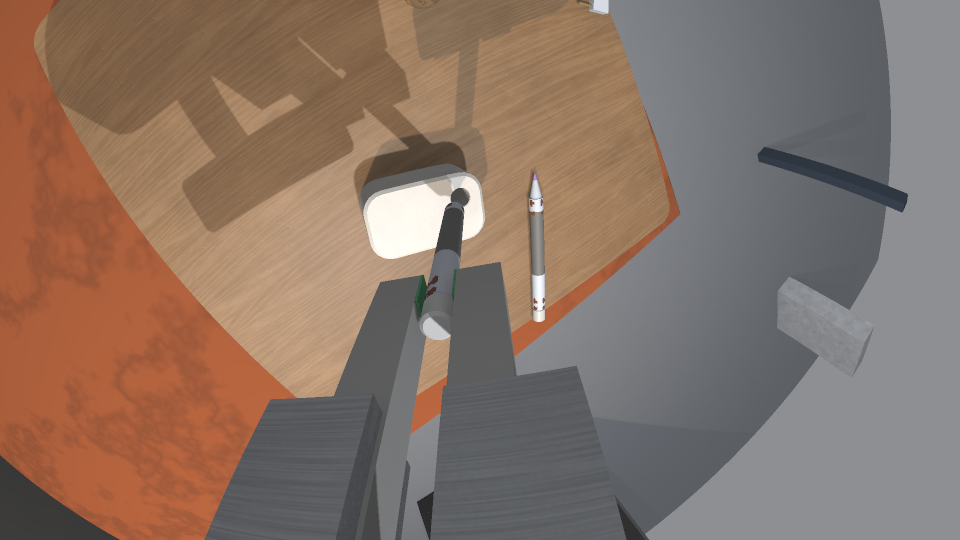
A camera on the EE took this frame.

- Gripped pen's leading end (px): [456, 201]
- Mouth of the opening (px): [460, 197]
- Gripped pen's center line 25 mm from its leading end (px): [453, 217]
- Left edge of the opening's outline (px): [450, 198]
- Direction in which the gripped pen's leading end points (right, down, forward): [-0.01, -0.45, 0.89]
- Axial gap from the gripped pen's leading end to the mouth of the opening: 4 mm
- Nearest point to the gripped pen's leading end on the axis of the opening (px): [463, 199]
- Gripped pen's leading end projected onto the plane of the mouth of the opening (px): [453, 199]
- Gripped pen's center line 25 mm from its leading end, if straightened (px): [471, 214]
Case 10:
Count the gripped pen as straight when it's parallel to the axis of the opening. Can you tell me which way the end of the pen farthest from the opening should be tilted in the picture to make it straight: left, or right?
Right
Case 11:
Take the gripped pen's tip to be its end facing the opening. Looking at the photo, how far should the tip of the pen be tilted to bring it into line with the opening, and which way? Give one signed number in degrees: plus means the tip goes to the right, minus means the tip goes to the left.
-20°
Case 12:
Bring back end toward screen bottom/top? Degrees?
Toward screen top, 2°
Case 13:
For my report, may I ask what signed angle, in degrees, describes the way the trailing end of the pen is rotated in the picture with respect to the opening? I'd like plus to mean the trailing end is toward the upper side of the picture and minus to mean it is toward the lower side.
-2°
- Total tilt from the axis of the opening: 20°
